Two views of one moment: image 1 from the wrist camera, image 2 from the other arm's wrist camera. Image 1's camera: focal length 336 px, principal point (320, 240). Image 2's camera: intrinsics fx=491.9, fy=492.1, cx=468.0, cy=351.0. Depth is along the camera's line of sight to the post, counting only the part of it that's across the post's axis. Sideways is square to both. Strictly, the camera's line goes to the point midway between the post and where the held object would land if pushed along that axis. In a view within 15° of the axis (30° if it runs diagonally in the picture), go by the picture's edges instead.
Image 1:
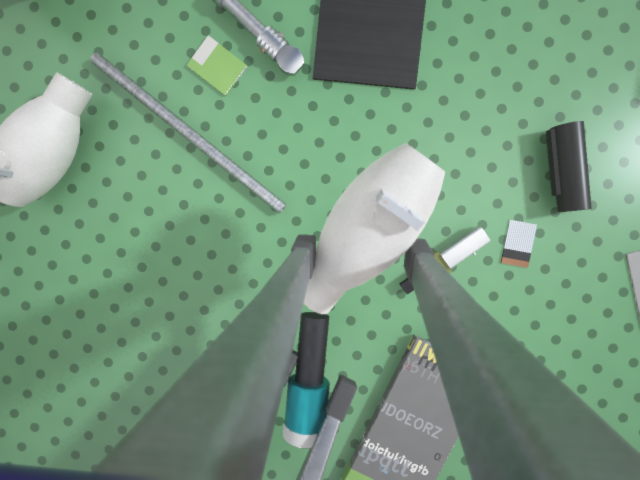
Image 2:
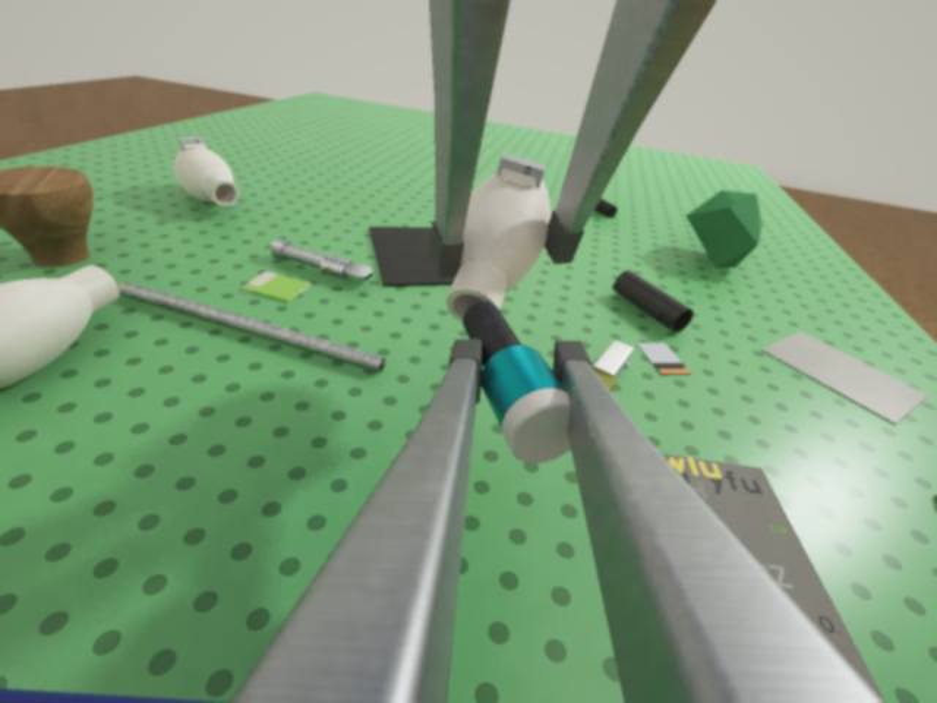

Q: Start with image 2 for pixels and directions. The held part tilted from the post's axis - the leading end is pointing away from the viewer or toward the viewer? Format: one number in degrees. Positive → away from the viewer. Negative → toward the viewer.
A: 1.4
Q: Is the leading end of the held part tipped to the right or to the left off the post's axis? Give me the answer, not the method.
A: Left
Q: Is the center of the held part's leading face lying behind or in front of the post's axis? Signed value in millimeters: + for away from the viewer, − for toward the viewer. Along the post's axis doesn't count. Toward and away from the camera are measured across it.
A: -0.8
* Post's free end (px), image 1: (315, 315)
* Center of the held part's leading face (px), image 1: (313, 299)
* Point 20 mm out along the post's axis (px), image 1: (318, 275)
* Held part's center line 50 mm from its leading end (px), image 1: (375, 220)
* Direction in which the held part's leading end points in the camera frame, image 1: [-0.56, 0.76, 0.34]
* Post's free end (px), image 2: (481, 319)
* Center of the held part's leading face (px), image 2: (471, 308)
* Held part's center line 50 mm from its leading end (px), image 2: (504, 227)
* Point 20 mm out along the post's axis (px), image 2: (466, 293)
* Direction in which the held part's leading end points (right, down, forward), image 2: [-0.28, 0.75, -0.60]
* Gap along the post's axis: 7.9 mm
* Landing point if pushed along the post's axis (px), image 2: (477, 319)
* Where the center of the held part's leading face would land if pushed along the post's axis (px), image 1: (311, 314)
